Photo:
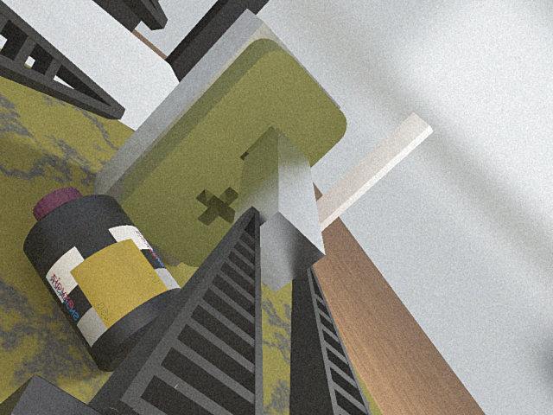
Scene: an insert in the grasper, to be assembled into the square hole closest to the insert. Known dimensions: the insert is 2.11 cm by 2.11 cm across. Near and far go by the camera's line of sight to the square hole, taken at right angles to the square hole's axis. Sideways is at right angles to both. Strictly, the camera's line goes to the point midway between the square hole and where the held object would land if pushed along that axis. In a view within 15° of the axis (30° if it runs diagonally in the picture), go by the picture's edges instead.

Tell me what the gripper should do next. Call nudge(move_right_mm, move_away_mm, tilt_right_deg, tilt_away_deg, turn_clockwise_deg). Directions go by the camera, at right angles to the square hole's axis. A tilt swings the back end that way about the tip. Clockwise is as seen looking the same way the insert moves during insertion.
nudge(-2.2, 3.9, 10, 9, -1)
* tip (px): (276, 158)
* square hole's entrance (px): (270, 156)
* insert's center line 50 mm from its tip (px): (276, 208)
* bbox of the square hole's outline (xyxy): [240, 127, 299, 183]
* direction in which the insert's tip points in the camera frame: [0.00, -0.47, 0.88]
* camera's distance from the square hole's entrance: 22.1 cm
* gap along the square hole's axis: 12.8 mm
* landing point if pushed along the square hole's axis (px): (270, 147)
